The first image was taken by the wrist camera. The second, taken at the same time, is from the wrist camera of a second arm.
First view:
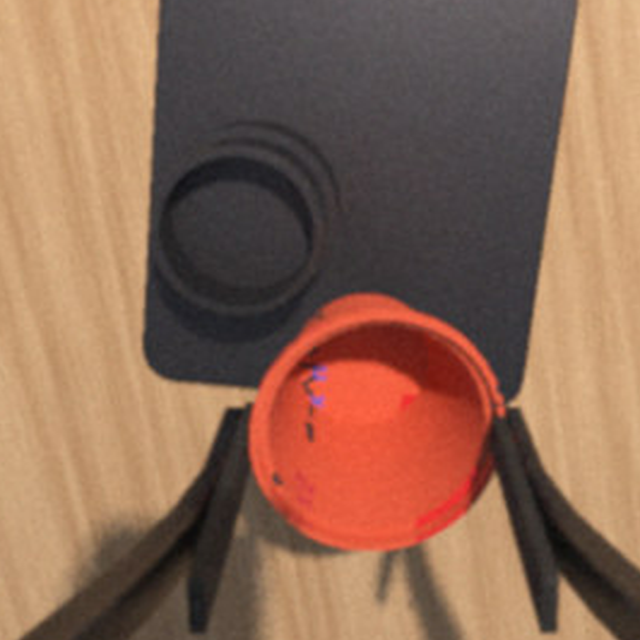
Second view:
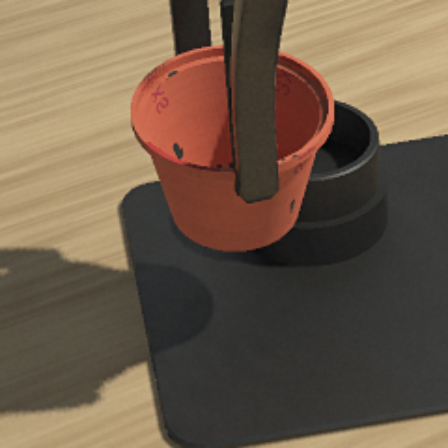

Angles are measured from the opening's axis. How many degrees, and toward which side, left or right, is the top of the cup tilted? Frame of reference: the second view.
2 degrees, right
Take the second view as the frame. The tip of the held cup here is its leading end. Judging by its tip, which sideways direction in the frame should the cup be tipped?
Right
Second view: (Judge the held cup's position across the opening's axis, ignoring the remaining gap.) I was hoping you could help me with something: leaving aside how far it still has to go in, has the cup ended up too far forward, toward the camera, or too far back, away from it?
forward
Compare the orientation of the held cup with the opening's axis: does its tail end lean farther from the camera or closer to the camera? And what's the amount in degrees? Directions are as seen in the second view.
Closer, 5 degrees
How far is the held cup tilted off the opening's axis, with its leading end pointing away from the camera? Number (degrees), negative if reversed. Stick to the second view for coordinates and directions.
5
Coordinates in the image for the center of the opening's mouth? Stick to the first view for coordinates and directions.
[236, 232]
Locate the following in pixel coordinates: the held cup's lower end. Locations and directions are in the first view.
[364, 361]
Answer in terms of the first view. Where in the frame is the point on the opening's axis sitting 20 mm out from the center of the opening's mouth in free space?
[214, 266]
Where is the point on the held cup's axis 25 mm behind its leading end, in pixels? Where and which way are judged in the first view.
[378, 432]
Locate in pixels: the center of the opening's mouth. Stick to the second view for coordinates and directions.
[305, 135]
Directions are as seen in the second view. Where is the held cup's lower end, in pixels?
[234, 205]
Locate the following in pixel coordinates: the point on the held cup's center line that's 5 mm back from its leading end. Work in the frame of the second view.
[234, 186]
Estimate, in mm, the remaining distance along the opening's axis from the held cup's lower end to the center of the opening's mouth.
4 mm
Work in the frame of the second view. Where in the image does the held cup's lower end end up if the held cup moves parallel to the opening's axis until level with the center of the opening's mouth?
[236, 221]
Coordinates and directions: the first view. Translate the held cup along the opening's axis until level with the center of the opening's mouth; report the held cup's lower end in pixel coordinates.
[364, 351]
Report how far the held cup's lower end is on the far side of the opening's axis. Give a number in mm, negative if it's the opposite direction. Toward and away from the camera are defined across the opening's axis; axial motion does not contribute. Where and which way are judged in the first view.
16
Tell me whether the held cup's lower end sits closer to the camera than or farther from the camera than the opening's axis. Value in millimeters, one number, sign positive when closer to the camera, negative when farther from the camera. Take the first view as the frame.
-16
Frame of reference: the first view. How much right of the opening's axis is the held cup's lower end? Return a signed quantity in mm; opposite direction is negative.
28
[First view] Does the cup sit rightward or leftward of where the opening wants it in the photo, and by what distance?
Rightward, 28 mm
